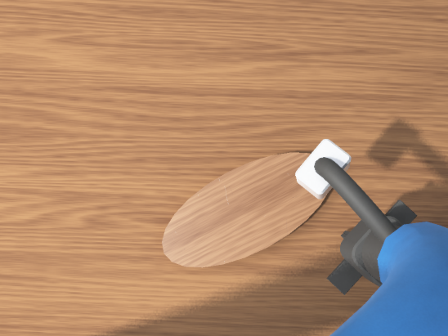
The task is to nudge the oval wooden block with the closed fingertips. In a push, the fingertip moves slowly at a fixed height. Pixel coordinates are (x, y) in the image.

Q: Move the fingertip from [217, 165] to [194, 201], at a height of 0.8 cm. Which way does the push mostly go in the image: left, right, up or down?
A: down

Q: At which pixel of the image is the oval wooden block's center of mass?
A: [247, 209]

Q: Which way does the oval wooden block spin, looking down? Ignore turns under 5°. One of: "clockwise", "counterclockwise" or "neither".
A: counterclockwise
